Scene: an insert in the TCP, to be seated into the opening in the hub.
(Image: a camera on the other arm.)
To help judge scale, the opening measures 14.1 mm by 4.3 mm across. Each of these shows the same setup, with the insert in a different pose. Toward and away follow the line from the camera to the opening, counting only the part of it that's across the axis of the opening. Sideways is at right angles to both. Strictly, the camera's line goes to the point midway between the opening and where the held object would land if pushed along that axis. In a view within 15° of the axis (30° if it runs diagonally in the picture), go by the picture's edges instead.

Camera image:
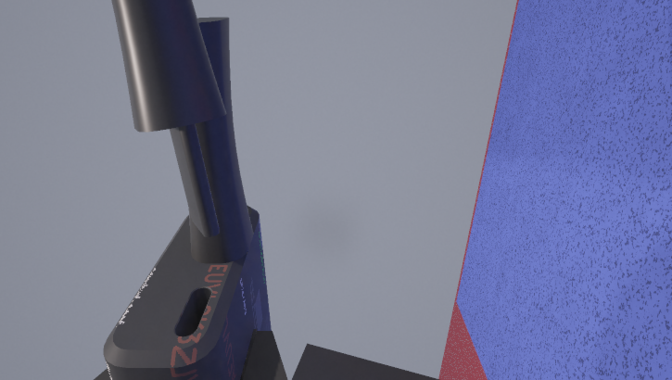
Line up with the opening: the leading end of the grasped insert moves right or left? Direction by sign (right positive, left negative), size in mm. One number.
-4.7
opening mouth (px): [194, 309]
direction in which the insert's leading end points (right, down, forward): [0.16, 0.96, 0.24]

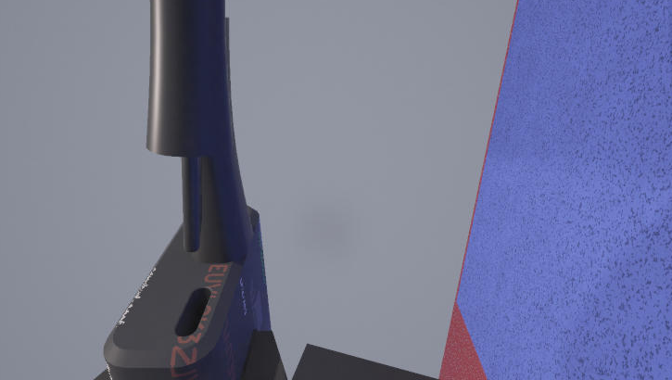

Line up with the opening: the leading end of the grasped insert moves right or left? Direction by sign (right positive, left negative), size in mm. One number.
-2.4
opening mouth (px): [194, 309]
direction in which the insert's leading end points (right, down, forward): [-0.08, 0.93, 0.35]

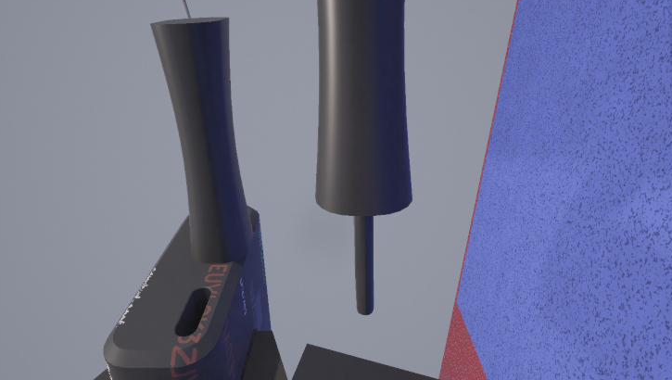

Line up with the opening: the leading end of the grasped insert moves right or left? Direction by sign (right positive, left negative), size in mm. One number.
-31.7
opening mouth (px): [194, 309]
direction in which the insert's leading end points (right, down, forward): [0.06, 0.93, 0.37]

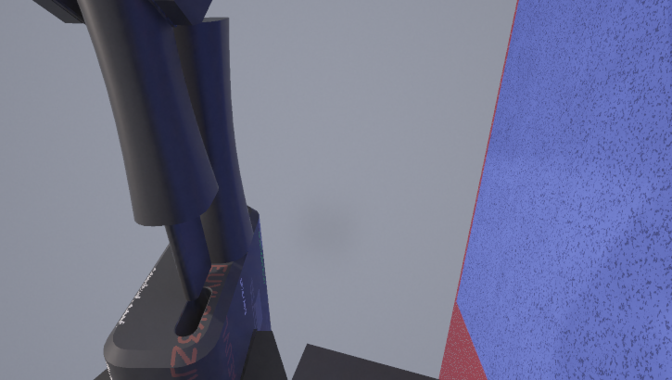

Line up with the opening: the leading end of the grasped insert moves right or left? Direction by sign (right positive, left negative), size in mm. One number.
-2.0
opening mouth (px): [194, 309]
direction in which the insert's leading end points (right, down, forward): [0.11, 0.91, 0.39]
